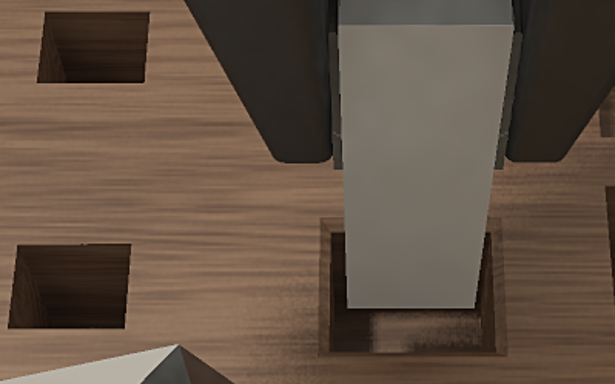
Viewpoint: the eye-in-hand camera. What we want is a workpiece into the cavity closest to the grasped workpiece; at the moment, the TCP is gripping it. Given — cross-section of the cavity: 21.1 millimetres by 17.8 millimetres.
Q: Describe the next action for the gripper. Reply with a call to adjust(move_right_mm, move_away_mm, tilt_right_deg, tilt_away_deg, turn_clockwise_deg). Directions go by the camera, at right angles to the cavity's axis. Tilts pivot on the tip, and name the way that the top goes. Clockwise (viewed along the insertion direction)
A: adjust(0.3, 0.4, 0, 0, 0)

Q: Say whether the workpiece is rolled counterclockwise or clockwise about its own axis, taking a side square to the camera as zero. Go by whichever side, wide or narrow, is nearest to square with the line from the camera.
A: counterclockwise
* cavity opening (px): (412, 285)
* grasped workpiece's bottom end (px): (410, 265)
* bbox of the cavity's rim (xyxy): [328, 226, 497, 347]
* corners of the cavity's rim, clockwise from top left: (330, 226), (491, 226), (497, 347), (328, 347)
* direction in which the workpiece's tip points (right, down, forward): [-0.01, 0.39, 0.92]
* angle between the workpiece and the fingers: 0.1 degrees

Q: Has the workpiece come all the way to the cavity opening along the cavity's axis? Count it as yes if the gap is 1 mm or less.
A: no
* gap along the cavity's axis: 5.5 mm
